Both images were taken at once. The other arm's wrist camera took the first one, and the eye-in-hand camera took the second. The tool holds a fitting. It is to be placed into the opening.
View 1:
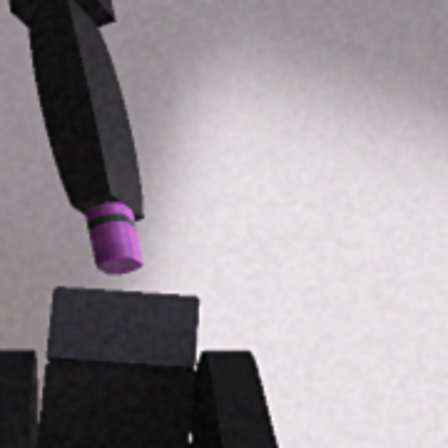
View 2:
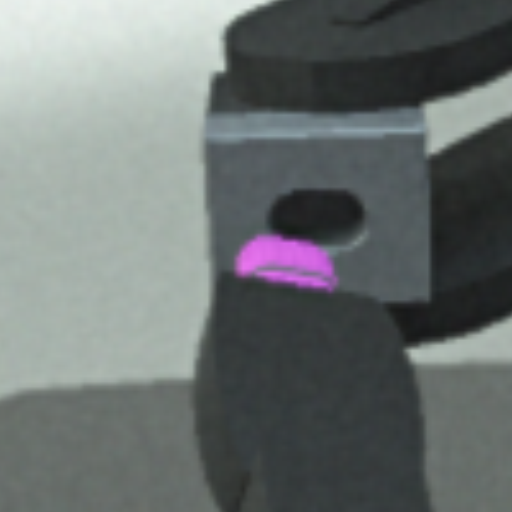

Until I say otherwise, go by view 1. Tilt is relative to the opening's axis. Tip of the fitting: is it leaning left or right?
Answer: Right.
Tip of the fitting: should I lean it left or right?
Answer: Left.
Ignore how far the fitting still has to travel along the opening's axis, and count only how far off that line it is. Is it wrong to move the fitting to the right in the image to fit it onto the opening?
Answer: No
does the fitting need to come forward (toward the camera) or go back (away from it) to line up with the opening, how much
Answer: forward, 2 mm
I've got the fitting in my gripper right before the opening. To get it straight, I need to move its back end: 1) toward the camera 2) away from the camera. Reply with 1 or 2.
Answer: 2
